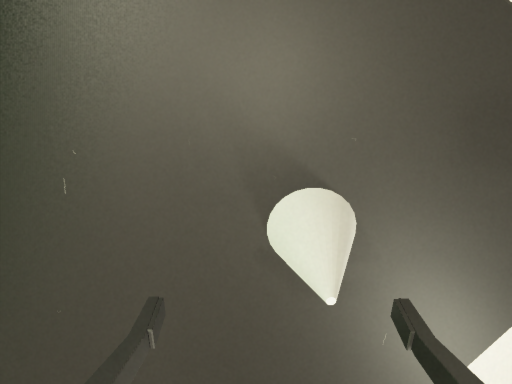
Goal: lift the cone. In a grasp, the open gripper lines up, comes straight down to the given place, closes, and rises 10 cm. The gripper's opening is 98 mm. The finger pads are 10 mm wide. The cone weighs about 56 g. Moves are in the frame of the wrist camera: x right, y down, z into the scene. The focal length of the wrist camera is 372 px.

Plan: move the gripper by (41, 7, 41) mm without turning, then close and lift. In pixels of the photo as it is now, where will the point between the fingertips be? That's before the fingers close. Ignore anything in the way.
(349, 295)

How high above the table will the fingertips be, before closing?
44 mm

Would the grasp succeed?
No

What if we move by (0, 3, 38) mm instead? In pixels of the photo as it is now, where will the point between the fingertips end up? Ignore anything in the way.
(274, 290)

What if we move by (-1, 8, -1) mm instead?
(276, 326)

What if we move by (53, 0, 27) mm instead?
(379, 289)

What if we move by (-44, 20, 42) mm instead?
(193, 319)
